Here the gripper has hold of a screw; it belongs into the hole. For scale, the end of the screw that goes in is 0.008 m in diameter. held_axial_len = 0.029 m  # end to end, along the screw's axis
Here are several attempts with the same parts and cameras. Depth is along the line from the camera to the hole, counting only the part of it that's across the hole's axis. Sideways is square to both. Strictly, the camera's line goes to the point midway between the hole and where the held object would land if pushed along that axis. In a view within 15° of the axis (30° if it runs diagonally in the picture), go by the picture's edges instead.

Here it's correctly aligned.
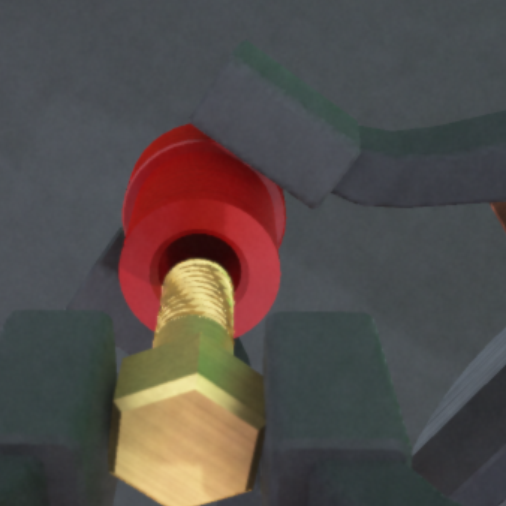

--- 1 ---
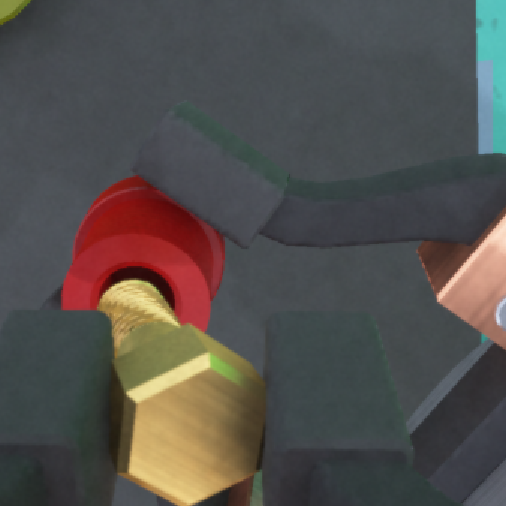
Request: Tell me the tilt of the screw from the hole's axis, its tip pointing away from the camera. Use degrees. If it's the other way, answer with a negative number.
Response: 6
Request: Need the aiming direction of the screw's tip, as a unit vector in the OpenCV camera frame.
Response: [-0.25, -0.40, 0.88]

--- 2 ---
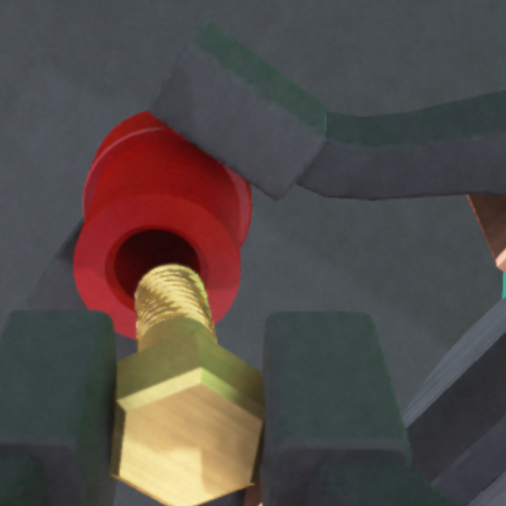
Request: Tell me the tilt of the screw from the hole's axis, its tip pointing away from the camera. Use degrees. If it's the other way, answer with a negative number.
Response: 5
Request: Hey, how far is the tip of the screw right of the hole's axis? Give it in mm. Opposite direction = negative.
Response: 1.9
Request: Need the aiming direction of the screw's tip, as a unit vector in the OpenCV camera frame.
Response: [-0.07, -0.49, 0.87]

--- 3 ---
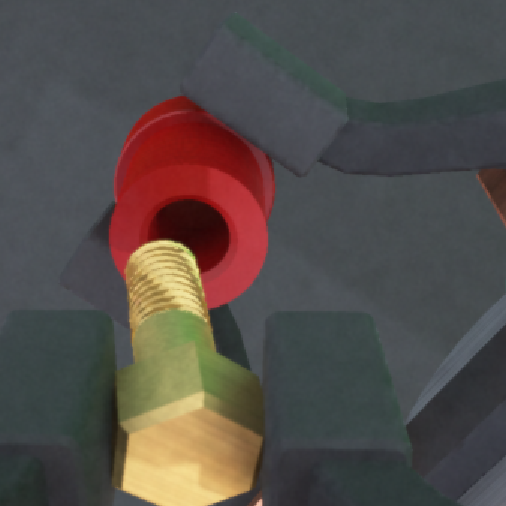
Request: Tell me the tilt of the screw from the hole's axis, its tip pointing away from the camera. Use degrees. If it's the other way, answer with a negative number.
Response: -6
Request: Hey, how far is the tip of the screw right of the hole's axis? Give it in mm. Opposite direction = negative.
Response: -2.5
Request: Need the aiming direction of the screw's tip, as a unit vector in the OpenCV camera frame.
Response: [-0.11, -0.63, 0.77]

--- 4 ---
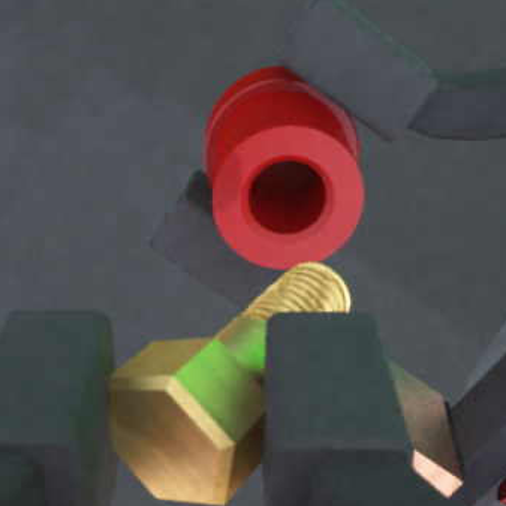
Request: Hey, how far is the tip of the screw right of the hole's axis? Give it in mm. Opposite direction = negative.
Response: 1.6
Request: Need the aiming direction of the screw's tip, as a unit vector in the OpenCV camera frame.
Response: [0.55, -0.49, 0.68]

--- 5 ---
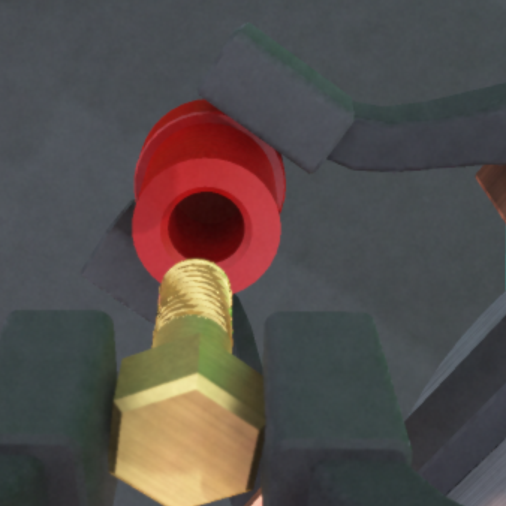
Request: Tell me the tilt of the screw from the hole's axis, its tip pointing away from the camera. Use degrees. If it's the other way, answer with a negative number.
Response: -2
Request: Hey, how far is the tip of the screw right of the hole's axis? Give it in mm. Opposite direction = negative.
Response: -0.6
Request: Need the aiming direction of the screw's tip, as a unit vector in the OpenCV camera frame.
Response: [0.04, -0.53, 0.85]

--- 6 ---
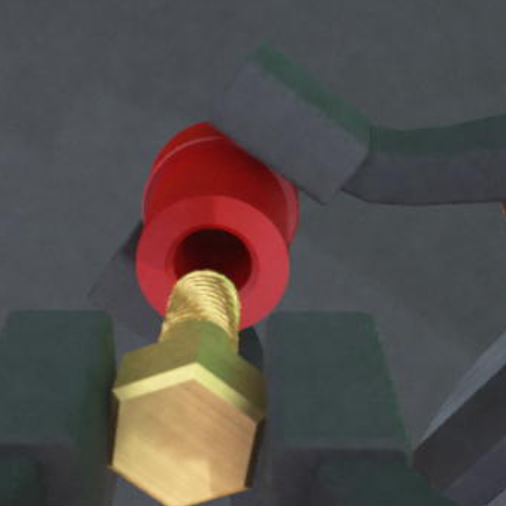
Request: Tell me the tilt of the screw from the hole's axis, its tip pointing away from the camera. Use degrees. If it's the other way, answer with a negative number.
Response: 5
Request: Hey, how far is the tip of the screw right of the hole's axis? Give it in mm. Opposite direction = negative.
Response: -0.2
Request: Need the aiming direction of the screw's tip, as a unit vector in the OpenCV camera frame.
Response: [0.08, -0.46, 0.89]

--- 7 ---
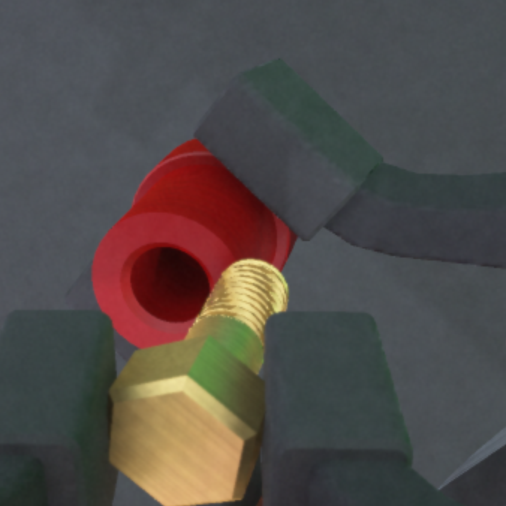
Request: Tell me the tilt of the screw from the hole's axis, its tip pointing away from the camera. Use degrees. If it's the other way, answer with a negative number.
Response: -1
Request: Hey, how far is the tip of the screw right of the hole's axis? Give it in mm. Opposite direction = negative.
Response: 8.2
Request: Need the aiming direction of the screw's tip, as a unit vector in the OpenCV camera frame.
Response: [0.29, -0.52, 0.80]
